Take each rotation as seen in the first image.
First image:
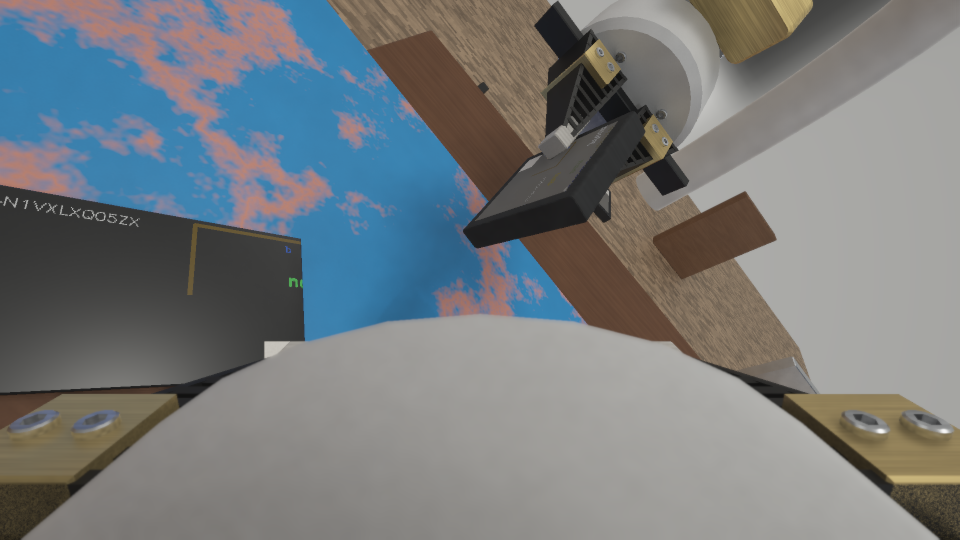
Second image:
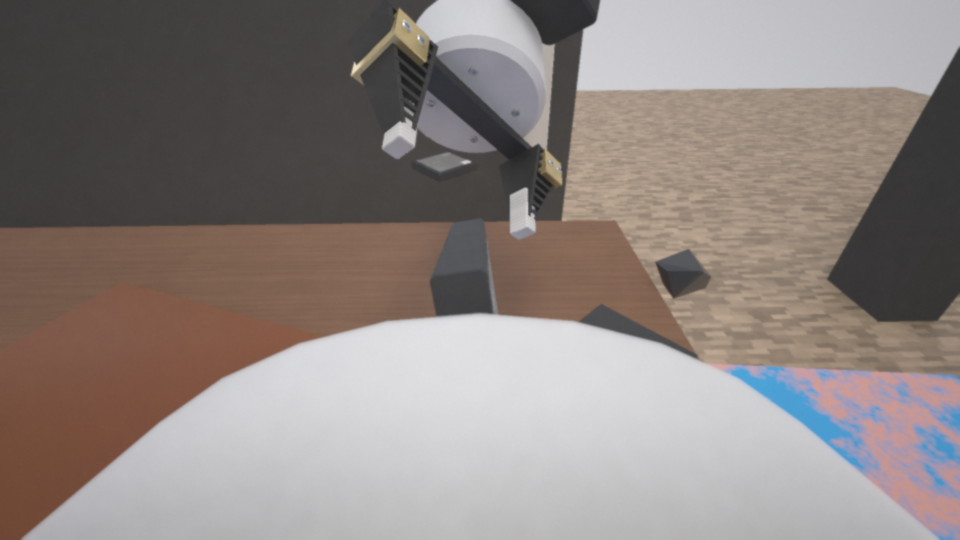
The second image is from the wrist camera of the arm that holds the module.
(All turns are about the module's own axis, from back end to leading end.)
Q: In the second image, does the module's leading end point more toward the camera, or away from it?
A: away

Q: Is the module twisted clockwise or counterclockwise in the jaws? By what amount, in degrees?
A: 9° clockwise

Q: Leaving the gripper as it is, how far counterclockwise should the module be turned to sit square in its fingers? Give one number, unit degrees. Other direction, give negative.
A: 9

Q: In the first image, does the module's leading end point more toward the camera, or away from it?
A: toward
